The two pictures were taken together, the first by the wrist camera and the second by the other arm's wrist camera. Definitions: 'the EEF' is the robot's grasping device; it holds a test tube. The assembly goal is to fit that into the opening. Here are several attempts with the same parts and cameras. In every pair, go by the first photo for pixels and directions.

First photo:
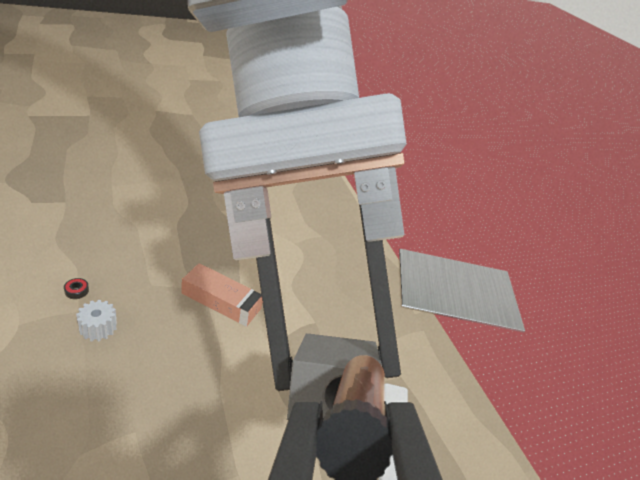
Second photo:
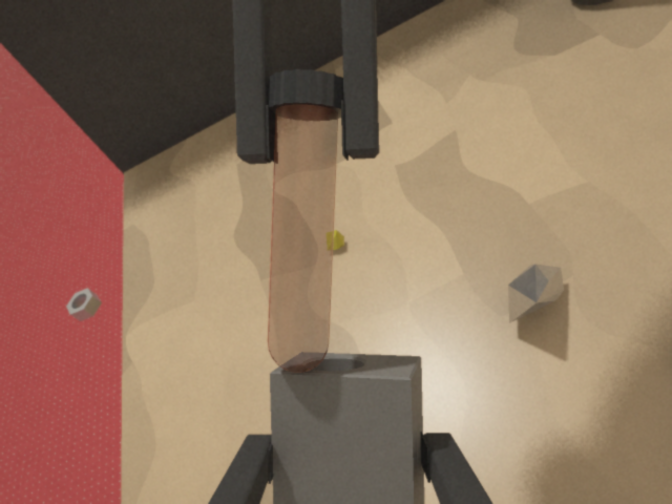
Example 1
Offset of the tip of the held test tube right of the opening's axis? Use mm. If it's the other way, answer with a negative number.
10
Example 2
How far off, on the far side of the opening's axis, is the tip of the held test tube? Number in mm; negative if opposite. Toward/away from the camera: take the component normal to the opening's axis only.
-12
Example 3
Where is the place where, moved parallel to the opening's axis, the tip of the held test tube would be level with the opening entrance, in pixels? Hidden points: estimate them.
x=364, y=370

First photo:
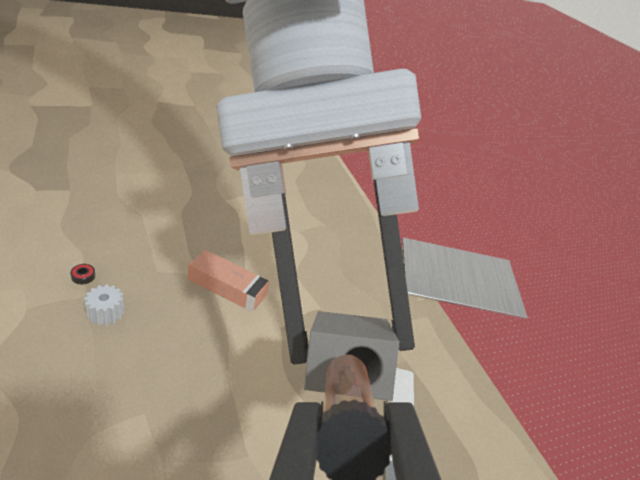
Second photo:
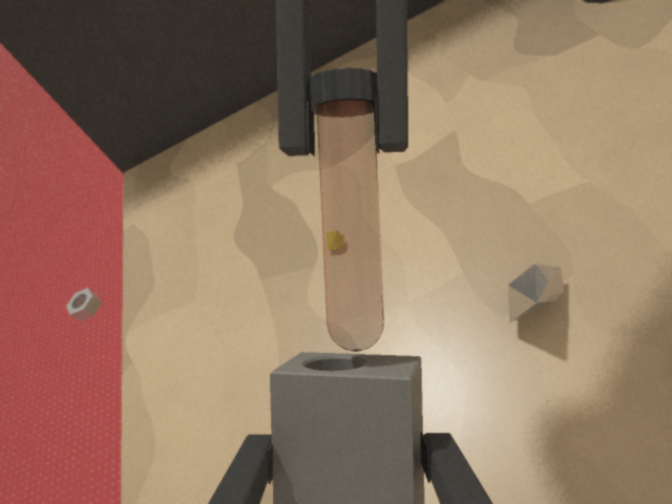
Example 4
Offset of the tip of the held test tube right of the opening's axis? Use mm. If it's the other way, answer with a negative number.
-7
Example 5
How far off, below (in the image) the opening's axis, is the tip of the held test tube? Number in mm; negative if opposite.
0
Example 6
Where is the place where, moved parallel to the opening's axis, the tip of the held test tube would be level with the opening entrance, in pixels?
x=346, y=368

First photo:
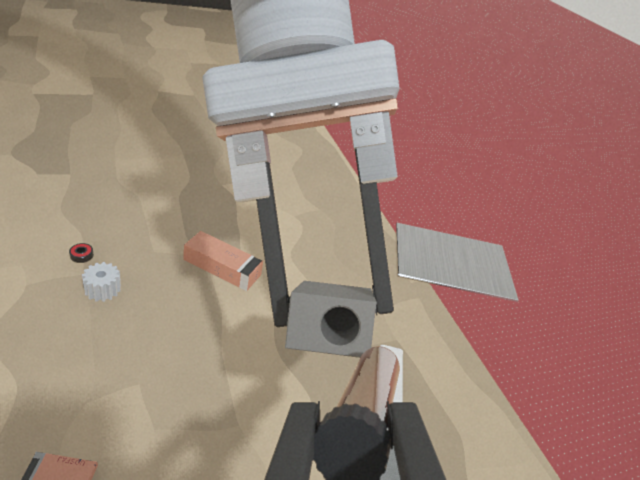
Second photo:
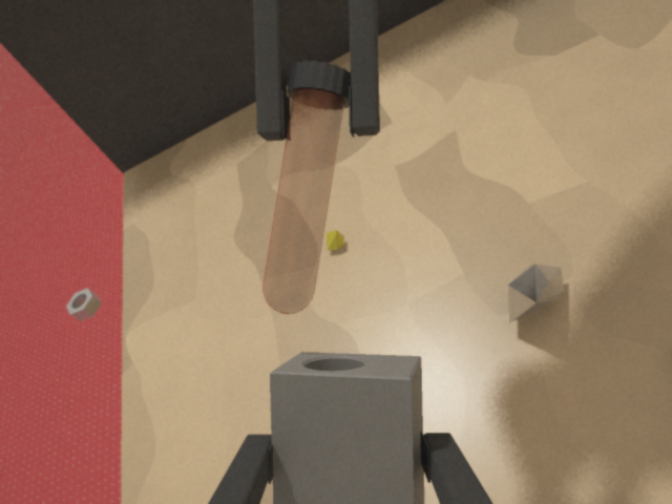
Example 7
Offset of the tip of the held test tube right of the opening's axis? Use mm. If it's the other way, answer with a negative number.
20
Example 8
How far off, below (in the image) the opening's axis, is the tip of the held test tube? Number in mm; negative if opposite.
13
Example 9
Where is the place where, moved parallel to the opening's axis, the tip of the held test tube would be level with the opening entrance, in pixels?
x=379, y=353
